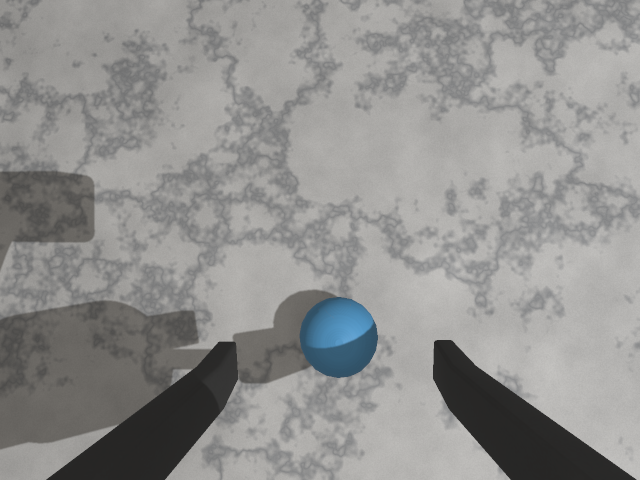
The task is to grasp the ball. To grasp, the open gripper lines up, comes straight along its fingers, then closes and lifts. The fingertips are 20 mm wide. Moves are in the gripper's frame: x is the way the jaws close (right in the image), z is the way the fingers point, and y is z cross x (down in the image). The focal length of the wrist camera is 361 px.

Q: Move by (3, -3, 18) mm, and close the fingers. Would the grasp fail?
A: Yes

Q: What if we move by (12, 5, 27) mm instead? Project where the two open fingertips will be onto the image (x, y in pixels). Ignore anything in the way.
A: (272, 346) and (442, 345)

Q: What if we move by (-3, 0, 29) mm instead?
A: (246, 334) and (412, 333)
